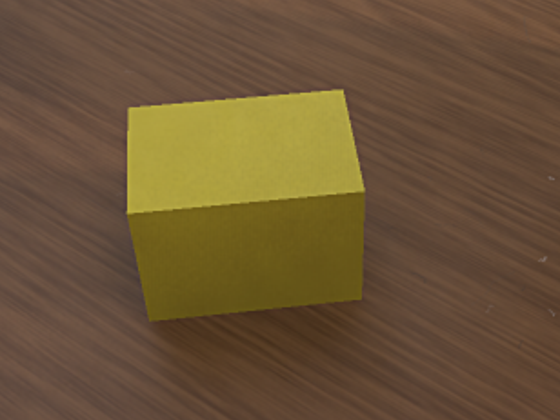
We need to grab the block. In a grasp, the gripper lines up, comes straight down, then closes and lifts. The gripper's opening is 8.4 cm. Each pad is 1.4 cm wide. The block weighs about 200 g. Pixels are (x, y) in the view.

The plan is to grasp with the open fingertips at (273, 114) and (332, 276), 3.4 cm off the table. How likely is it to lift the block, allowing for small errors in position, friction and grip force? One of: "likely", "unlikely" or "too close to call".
likely
